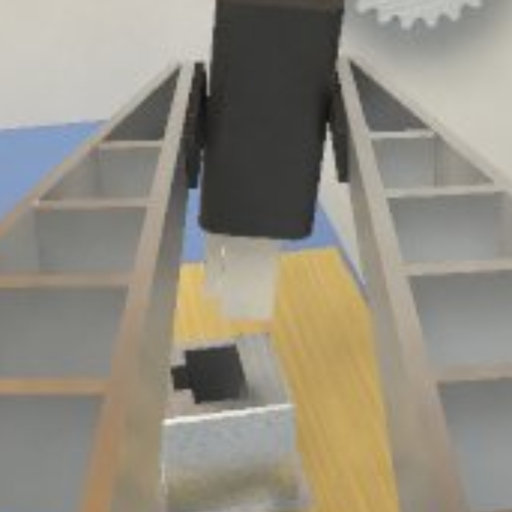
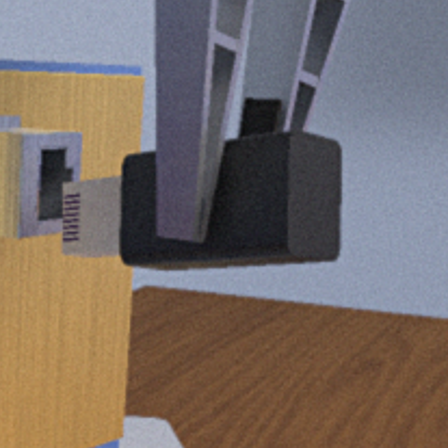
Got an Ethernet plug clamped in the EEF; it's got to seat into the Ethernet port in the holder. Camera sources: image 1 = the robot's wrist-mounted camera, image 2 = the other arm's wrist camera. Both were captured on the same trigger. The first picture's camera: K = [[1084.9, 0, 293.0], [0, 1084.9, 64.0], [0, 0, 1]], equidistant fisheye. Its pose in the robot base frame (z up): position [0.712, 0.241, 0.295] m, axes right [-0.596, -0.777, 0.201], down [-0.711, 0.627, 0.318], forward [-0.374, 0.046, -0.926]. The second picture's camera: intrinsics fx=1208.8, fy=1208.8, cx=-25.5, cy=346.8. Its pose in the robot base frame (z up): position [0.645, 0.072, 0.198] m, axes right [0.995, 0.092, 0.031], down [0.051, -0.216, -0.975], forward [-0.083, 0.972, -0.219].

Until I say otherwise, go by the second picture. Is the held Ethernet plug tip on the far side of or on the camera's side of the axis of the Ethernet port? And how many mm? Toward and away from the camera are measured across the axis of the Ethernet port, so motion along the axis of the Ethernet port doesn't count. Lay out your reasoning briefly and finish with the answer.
The second picture: tip at (75, 221), Ethernet port at (52, 184)
The first picture: tip at (245, 291), Ethernet port at (216, 373)
Let g be the gap along the axis, d the offset away from the second picture's camera, and s the offset downward in the second picture
s ≈ 5.6 mm
In the second picture it looks 4.4 mm out along the axis: 0.8 g + 0.6 d - 0.01 s = 4.4
In the first picture it looks 4.5 mm across the axis (right is positive): -1.0 d + 0.03 s = 4.5
Solving: g = 8.8 mm, d = -4.3 mm
Answer: camera's side, 4.3 mm
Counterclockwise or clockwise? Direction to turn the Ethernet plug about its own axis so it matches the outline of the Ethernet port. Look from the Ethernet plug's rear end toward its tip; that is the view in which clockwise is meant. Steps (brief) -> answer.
Across its tip, its midline runs from (74, 256) to (75, 185)
Matched to the Ethernet port, that would run from (78, 256) to (71, 185)
So it's rolled about 10° clockwise
Answer: counterclockwise
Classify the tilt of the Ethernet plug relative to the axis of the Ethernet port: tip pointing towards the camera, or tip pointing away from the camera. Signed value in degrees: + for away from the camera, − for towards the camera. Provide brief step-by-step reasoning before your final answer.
If it were straight, the Ethernet plug would be seen about 54° from end-on
It's seen about 48° from end-on
Its rear end leans 54 - 48 = 6° towards the camera, so its tip points away from the camera
Answer: +6
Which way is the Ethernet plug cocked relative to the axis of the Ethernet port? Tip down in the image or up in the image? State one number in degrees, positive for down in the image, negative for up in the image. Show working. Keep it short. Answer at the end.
Tip at (75, 221)
30 mm back along its center line: (226, 205)
If it were straight, that would be at (237, 241)
The difference has a component of 34.3 px up in the image
At about 6.85 px/mm, that's 34.3 / 6.85 = 5.0 mm
Its rear end leans asin(5.0 / 30) = 10° that way, so its tip points down in the image
Answer: +10
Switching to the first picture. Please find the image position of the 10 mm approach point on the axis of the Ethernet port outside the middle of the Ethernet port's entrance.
(211, 308)
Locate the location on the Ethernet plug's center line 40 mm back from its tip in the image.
(275, 12)
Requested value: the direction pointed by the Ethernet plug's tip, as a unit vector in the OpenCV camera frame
[-0.11, 0.87, 0.47]
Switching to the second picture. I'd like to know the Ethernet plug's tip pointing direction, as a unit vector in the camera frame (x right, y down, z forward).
[-0.68, 0.00, 0.74]
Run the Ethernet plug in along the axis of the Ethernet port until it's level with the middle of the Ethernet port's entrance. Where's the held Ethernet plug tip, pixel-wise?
(32, 215)
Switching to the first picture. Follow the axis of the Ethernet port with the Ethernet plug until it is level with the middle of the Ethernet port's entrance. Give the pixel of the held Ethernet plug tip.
(248, 347)
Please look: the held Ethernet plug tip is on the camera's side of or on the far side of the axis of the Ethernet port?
far side
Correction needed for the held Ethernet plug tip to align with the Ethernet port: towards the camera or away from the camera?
towards
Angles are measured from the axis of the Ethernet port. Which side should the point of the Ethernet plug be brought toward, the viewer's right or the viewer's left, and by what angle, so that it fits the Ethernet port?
The viewer's right, 7°
